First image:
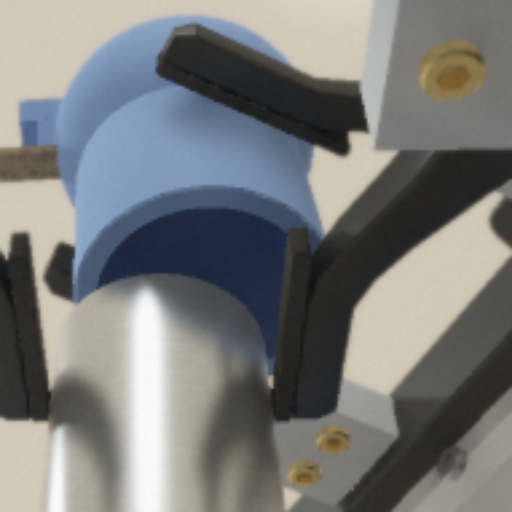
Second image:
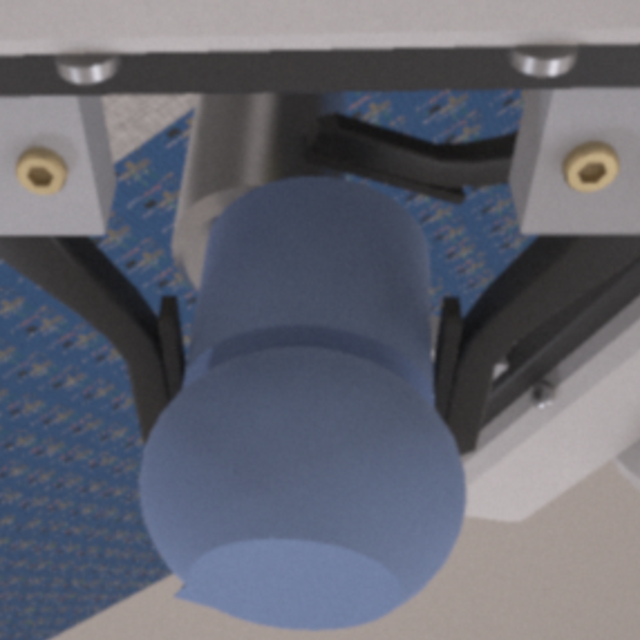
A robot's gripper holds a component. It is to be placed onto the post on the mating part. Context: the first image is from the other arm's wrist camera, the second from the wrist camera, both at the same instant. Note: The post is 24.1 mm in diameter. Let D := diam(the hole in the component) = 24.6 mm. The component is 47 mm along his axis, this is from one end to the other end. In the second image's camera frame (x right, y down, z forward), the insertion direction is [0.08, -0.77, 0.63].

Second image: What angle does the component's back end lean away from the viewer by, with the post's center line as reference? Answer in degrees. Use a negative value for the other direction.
2
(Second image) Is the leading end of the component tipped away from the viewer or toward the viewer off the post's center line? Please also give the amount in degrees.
toward, 2°
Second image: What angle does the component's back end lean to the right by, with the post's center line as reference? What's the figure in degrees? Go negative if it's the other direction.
-1
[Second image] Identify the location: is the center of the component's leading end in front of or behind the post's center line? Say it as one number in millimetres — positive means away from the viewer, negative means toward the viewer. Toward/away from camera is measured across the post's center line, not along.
-2.2
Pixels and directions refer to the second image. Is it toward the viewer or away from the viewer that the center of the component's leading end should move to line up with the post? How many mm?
away, 2.2 mm
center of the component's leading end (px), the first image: [204, 298]
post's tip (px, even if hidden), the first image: [159, 346]
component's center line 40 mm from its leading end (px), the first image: [181, 127]
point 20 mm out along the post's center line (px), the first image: [158, 247]
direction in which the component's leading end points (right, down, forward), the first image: [-0.02, 0.59, -0.80]
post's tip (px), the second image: [257, 264]
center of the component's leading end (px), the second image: [316, 260]
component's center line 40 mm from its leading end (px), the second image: [298, 526]
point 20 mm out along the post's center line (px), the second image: [246, 378]
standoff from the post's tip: 0.7 mm
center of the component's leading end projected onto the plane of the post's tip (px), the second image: [316, 256]
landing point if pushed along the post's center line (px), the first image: [204, 302]
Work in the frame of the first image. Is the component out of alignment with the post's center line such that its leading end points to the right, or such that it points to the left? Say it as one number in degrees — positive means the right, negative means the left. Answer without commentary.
2
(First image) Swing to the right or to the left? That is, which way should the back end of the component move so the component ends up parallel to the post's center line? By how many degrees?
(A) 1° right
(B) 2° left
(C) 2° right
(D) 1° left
C
